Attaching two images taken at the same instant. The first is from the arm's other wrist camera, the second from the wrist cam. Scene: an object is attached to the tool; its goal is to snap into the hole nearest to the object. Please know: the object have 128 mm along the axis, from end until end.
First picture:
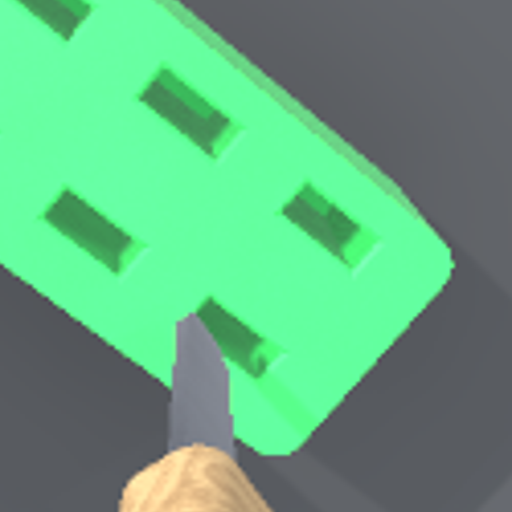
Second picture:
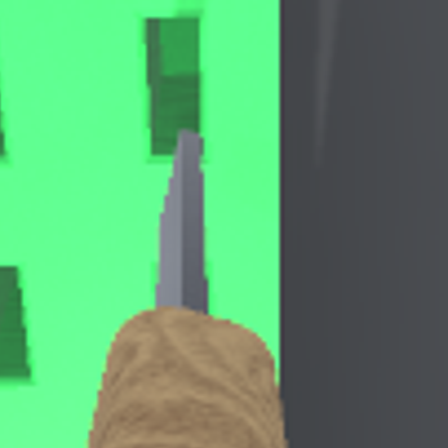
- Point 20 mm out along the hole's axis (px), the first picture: (241, 385)
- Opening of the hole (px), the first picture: (233, 341)
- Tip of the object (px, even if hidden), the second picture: (179, 157)
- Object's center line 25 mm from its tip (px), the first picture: (203, 388)
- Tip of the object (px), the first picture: (202, 329)
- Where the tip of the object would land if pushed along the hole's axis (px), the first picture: (201, 320)
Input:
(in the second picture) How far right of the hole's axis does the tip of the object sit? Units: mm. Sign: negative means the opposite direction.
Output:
0.5
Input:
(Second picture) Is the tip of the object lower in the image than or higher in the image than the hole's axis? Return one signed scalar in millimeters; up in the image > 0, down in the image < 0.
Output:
-6.1
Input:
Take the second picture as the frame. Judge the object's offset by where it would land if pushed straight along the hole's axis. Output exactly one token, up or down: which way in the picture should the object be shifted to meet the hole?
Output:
up
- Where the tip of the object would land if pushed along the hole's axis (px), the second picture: (180, 145)
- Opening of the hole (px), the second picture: (174, 89)
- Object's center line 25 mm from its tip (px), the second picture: (179, 236)
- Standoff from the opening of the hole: 4.7 mm
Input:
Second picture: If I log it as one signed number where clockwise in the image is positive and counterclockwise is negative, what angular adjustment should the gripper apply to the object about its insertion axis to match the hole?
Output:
-16°
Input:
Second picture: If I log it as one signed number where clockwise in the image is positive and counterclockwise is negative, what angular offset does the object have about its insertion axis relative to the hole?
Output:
16°
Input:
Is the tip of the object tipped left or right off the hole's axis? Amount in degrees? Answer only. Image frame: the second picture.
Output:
Left, 1 degree
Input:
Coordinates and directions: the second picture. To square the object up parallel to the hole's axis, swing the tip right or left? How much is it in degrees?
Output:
Right, 1 degree
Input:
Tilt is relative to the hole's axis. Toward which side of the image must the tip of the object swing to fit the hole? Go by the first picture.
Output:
Left
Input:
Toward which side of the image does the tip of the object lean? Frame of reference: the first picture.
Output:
Right
